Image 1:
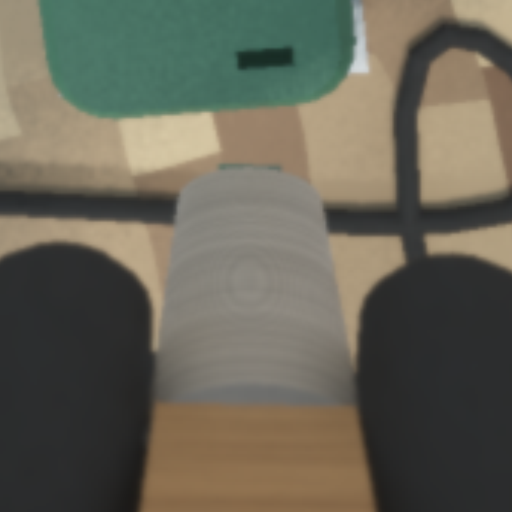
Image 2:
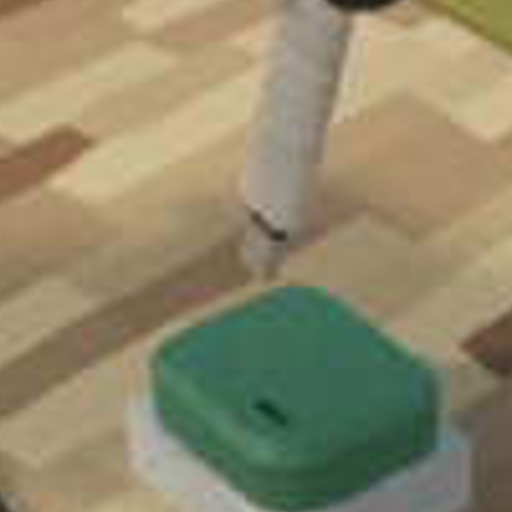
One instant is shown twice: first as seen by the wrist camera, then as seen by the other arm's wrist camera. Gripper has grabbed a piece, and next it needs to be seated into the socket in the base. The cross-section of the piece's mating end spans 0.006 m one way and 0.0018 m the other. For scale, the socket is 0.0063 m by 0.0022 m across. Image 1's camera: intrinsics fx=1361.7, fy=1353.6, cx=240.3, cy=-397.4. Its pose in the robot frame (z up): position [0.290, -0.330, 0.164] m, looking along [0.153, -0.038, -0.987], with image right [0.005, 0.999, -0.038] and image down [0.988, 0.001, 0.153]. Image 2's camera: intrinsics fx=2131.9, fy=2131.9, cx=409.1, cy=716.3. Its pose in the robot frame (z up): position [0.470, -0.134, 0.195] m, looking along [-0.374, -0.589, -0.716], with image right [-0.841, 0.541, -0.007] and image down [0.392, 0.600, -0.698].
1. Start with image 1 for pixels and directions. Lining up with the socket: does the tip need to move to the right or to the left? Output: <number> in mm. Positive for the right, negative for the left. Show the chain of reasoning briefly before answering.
Tip at [249, 173], socket at [265, 58]
Gap along the axis ≈ 21.7 mm
Pushed straight in, it lands at [255, 63]
Its miss has a component of 9.7 px to the left
Scale that way ≈ 8.98 px/mm
Offset = 9.7 / 8.98 = 1.1 mm
So: 1.1
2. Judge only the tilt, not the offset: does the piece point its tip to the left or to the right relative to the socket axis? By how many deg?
left, 1 degree
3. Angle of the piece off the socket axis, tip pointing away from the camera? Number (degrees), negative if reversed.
16
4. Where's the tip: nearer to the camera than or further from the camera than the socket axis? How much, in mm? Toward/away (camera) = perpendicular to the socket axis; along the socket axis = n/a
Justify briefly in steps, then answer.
Image 1: tip at [249, 173], socket at [265, 58]
Image 2: tip at [257, 270], socket at [274, 412]
Let g be the gap along the axis, d the offset away from image 1's camera, and s the offset to the right in image 1
s ≈ -1.1 mm
In image 1 it looks 10.5 mm out along the axis: 0.46 g + 0.89 d + 0.01 s = 10.5
In image 2 it looks 17.7 mm out along the axis: 0.79 g - 0.26 d - 0.55 s = 17.7
Solving: g = 21.8 mm, d = 0.5 mm
So: further, 0.5 mm
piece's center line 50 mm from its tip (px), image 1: [254, 418]
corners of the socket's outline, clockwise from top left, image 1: [236, 52], [292, 47], [294, 65], [238, 70]
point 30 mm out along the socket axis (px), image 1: [258, 220]
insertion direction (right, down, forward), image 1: [0.04, -0.15, 0.99]
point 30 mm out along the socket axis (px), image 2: [261, 215]
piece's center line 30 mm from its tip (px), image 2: [309, 42]
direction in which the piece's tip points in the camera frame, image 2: [-0.25, 0.76, 0.61]
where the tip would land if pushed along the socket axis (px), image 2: [267, 409]
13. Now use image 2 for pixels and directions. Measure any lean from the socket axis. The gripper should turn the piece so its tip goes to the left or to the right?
So the tip goes to the right.
